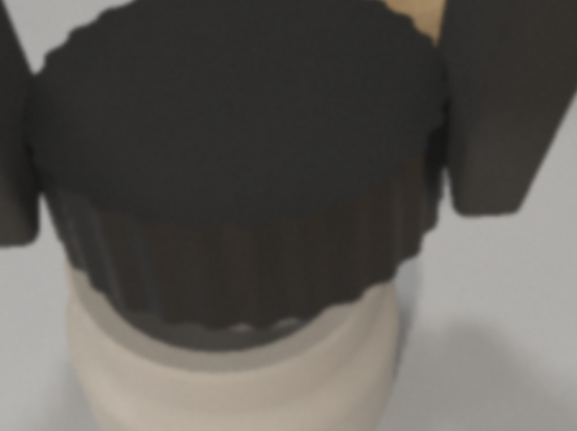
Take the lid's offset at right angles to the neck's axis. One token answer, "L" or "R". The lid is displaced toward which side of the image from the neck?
R

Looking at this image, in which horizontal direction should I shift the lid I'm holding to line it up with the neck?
To the left.

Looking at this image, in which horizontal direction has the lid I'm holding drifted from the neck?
To the right.

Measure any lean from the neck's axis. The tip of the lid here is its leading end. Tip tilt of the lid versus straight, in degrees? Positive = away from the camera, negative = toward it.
-9°

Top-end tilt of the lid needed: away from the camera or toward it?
The top end needs tilting 9° toward the camera.

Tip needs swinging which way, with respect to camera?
Away from the camera.
